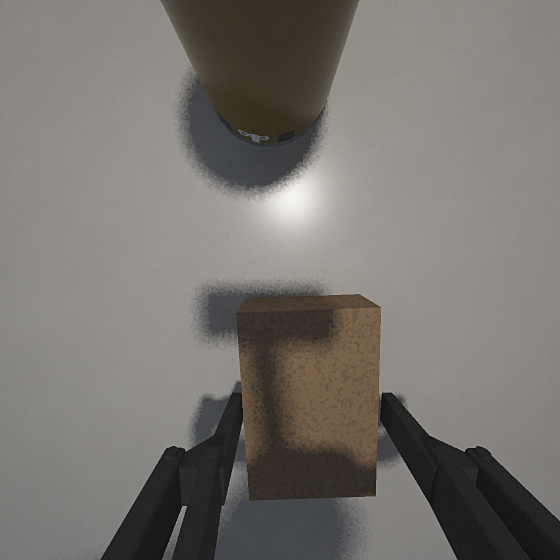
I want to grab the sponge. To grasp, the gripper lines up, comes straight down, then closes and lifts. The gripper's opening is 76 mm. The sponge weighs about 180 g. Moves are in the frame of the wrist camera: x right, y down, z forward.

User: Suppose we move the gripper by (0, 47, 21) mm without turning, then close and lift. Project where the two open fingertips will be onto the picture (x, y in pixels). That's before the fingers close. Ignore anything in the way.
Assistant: (248, 459) and (366, 459)

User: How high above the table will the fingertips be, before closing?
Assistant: 9 mm

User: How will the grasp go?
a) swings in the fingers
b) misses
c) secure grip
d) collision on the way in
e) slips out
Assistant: c

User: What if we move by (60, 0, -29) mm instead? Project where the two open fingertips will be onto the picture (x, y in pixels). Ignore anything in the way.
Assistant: (374, 444) and (553, 444)

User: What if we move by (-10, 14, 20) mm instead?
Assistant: (232, 411) and (351, 411)

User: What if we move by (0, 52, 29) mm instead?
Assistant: (250, 459) and (362, 460)
